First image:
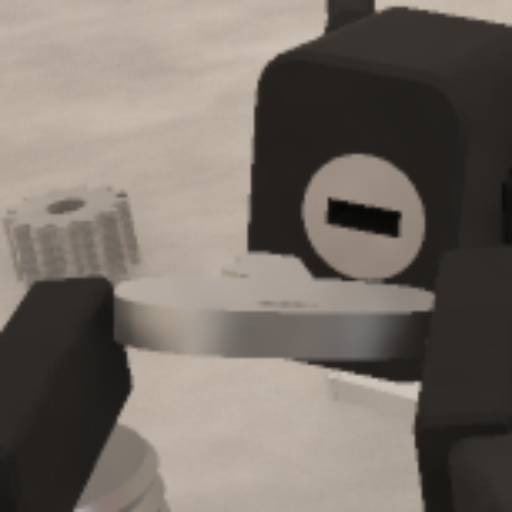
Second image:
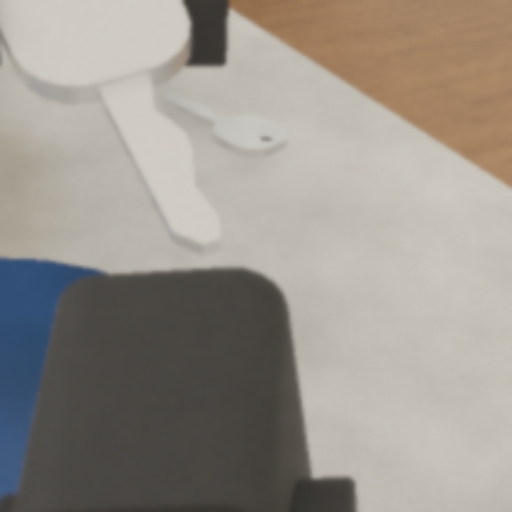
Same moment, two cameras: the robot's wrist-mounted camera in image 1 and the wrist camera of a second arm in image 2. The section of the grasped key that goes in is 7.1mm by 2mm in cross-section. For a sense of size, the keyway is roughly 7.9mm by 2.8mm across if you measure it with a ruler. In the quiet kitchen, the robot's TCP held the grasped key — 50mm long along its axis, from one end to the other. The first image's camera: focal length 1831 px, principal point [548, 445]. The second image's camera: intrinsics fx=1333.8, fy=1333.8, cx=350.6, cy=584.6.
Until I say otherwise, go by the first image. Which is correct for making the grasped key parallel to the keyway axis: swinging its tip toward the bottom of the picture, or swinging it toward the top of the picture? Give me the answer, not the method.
Up
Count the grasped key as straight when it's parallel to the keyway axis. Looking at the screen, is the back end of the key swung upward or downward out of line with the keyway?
upward
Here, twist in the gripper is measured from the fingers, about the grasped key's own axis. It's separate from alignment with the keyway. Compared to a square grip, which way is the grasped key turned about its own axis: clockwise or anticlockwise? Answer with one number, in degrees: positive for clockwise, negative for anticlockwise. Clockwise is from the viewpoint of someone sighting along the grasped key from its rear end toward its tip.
+7
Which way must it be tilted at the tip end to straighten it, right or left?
right
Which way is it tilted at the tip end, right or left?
left
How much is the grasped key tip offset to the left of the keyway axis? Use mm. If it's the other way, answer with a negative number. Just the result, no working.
+2
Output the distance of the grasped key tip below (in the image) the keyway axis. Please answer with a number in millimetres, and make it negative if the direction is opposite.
-1
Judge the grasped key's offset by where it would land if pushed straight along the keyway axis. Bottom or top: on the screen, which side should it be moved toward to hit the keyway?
bottom
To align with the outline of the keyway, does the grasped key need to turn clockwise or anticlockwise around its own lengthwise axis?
Clockwise
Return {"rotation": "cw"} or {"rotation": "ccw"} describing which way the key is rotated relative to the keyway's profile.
{"rotation": "ccw"}
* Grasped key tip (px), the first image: [256, 264]
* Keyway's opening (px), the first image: [363, 217]
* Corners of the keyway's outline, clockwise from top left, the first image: [328, 197], [401, 211], [399, 238], [326, 224]
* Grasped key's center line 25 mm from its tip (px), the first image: [270, 293]
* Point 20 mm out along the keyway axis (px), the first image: [288, 271]
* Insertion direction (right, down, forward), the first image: [0.25, -0.36, 0.90]
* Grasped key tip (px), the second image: [212, 247]
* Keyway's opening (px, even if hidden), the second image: [178, 388]
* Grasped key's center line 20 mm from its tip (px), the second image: [148, 128]
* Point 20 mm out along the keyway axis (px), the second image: [192, 267]
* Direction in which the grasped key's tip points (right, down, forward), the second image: [0.42, 0.81, -0.40]
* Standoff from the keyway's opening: 22 mm
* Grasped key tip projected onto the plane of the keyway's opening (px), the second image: [198, 380]
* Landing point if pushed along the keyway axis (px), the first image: [343, 205]
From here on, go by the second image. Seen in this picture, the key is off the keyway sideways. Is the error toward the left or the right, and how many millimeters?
Toward the right, 2 mm
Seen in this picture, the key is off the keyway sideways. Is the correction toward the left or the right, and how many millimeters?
Toward the left, 2 mm
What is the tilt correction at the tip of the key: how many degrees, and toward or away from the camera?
8° toward the camera
